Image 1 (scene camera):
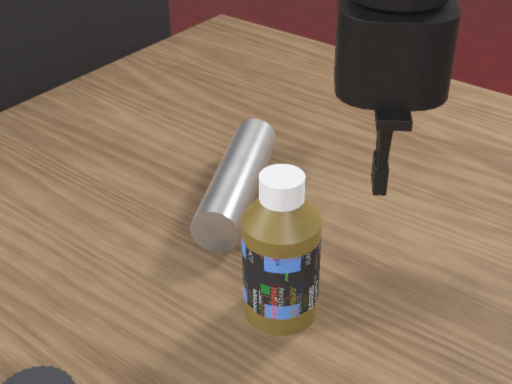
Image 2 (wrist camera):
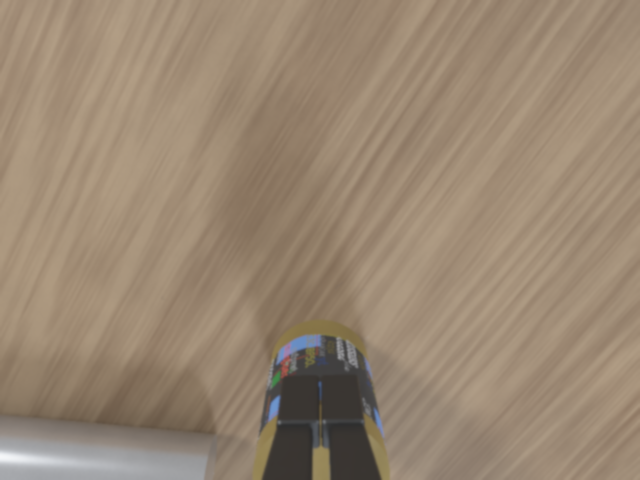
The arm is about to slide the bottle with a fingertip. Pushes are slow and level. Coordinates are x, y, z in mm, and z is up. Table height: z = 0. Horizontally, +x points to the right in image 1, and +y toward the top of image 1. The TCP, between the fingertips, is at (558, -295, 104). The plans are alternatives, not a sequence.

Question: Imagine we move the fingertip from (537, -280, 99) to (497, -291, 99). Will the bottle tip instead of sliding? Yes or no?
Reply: Yes

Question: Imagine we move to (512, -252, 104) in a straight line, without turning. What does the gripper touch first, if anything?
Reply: Nothing

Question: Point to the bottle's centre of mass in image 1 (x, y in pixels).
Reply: (281, 256)

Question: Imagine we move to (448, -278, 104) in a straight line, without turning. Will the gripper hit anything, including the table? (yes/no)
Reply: yes

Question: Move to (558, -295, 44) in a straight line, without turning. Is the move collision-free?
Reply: Yes.
